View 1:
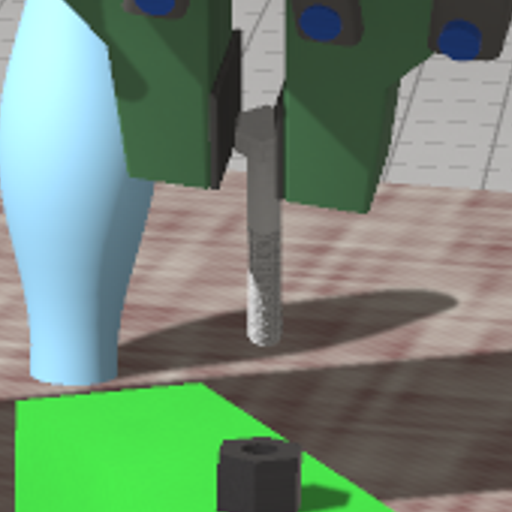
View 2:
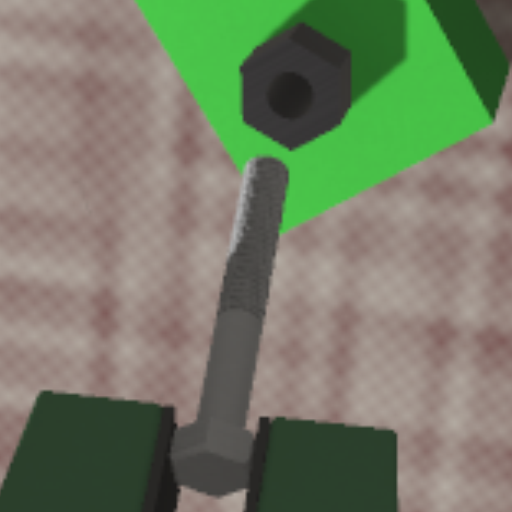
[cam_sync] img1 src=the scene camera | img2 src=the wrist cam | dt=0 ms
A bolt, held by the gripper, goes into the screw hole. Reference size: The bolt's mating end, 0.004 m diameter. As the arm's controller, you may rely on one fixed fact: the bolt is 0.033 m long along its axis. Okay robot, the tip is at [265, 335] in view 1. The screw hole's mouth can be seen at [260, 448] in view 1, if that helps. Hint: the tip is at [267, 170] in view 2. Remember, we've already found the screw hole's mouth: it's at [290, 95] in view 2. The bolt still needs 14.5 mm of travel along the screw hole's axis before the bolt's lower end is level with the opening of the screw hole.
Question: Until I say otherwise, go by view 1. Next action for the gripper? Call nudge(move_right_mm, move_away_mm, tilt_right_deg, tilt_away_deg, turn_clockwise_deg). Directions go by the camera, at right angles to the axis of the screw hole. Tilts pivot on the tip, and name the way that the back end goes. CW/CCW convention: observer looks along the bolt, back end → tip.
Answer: nudge(-0.3, 2.9, 1, 28, 0)

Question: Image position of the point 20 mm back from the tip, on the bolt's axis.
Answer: [264, 206]

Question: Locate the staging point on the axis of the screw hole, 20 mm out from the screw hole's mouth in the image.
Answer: [264, 282]

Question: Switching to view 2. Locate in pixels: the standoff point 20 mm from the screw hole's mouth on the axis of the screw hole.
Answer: [246, 155]

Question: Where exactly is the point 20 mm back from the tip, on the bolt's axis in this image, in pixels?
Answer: [234, 347]

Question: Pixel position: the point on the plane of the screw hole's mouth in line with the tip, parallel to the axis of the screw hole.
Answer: [296, 126]

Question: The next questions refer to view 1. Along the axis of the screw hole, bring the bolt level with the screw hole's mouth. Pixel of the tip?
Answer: [262, 456]

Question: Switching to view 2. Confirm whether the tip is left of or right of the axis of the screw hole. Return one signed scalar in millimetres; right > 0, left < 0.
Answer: 0.5
